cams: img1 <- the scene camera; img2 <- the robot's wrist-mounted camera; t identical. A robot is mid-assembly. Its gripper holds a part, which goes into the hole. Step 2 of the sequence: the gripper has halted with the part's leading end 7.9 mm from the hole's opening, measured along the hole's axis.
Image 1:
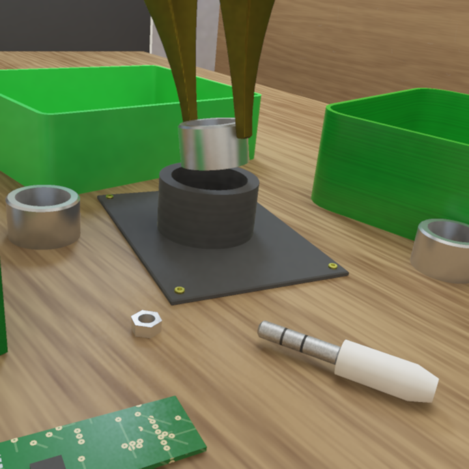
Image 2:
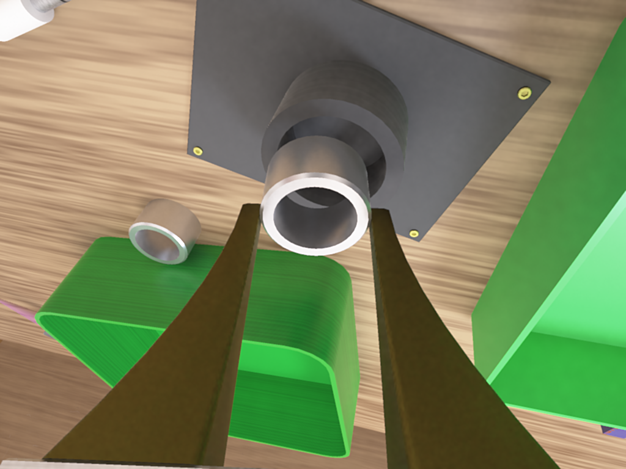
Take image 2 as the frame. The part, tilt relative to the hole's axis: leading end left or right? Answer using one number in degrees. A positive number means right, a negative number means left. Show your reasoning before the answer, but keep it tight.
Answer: Leading end at (316, 179)
10 mm back along its center line: (316, 199)
If it were straight, that would be at (310, 200)
The difference has a component of 5.5 px right
At about 3.25 px/mm, that's 5.5 / 3.25 = 1.7 mm
Its tail end leans asin(1.7 / 10) = 10° that way, so its leading end points left
Answer: -10

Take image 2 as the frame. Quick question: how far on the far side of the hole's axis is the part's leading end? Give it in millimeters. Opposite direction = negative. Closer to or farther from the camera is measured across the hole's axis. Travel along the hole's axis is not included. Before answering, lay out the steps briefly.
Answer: Image 2: leading end at (316, 179), hole at (330, 166)
Image 1: leading end at (215, 163), hole at (209, 176)
Let g be the gap along the axis, d the offset away from image 2's camera, and s the offset to the right in image 2
s ≈ -2.9 mm
In image 2 it looks 5.4 mm out along the axis: 0.62 g + 0.79 d + 0.01 s = 5.4
In image 1 it looks 6.8 mm out along the axis: 0.95 g + 0.16 d + 0.28 s = 6.8
Solving: g = 7.9 mm, d = 0.7 mm
Answer: +0.7

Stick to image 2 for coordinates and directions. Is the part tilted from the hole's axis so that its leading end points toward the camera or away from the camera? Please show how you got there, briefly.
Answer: If it were straight, the part would be seen about 41° from end-on
It's seen about 37° from end-on
Its tail end leans 41 - 37 = 4° toward the camera, so its leading end points away from the camera
Answer: away
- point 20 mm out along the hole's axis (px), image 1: (213, 136)
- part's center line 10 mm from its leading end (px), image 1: (213, 142)
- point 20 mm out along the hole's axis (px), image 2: (318, 205)
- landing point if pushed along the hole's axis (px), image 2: (321, 165)
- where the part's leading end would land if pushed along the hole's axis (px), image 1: (213, 178)

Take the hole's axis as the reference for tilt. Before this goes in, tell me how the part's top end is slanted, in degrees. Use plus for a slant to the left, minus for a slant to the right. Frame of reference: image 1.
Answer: +9°

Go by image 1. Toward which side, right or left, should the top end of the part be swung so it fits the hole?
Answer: right
